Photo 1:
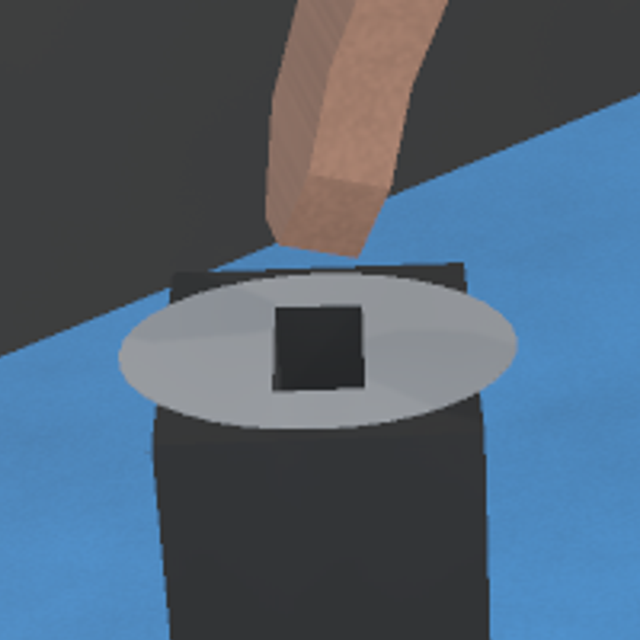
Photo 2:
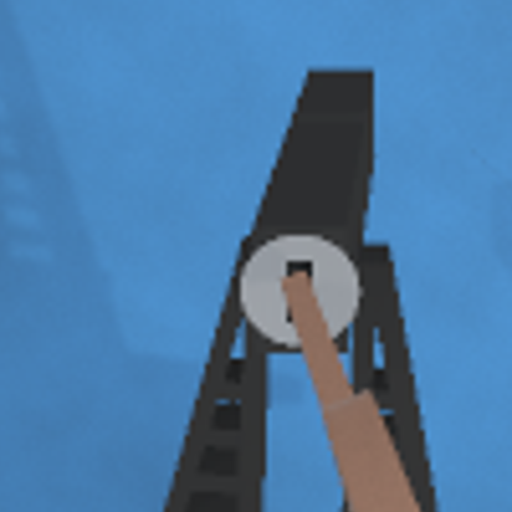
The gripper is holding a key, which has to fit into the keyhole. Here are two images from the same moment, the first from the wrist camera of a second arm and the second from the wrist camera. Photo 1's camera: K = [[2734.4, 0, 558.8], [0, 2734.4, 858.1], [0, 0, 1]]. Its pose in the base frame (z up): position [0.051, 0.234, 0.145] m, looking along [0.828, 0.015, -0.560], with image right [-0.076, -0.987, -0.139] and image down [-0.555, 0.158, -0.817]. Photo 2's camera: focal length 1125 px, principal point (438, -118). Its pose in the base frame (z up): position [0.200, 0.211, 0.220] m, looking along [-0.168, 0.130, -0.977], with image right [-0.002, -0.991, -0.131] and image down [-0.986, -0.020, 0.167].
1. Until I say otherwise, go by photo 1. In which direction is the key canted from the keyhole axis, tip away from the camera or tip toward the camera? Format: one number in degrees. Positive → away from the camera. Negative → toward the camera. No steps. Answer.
+3

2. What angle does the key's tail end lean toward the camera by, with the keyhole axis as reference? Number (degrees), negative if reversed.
+3

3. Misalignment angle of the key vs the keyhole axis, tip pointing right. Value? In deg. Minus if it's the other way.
-18

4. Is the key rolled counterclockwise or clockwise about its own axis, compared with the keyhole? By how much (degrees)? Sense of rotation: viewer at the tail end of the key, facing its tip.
Counterclockwise, 13°

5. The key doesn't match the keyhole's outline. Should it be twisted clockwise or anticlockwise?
clockwise

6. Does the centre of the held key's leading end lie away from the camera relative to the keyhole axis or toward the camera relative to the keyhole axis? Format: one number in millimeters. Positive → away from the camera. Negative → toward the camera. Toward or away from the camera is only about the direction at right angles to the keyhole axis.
+2.0
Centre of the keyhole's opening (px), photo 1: (318, 347)
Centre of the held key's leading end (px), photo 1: (311, 237)
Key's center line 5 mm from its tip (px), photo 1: (351, 94)
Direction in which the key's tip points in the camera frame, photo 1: [-0.30, 0.79, 0.54]
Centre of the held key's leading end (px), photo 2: (295, 287)
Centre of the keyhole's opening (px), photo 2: (300, 290)
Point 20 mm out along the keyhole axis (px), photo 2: (273, 403)
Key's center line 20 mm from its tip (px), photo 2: (337, 406)
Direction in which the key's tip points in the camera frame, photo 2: [-0.31, -0.19, 0.93]
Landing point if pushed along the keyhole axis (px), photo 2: (299, 273)
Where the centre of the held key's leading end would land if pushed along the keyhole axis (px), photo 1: (316, 324)
